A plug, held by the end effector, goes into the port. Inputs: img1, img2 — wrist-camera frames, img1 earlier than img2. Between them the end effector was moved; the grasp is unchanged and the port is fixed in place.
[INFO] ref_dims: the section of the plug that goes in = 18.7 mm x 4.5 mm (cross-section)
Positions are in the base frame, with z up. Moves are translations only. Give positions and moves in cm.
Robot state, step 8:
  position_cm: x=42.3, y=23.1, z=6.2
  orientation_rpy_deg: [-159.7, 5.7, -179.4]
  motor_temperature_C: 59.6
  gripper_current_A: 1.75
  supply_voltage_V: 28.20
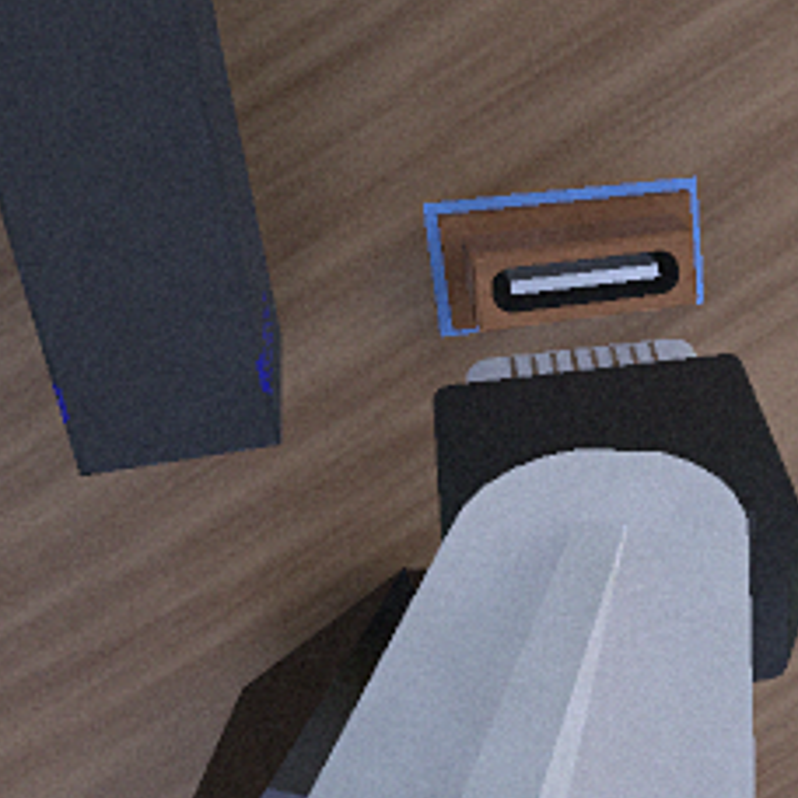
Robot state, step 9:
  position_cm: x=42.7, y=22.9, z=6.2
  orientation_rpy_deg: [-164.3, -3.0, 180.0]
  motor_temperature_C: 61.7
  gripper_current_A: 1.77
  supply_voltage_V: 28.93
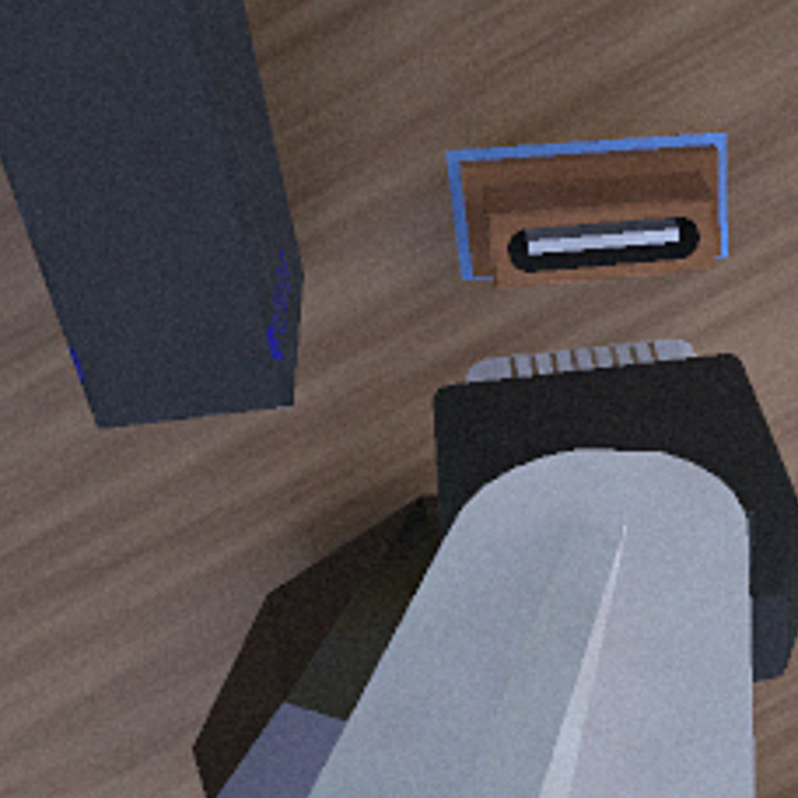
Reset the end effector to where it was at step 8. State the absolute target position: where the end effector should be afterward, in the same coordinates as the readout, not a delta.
x=42.3, y=23.1, z=6.2
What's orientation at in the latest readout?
[-164.3, -3.0, 180.0]
